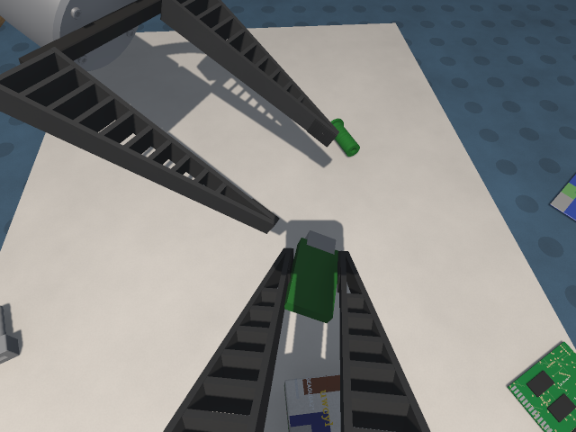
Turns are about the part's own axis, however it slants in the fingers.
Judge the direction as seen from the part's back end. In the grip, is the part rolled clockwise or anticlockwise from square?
clockwise
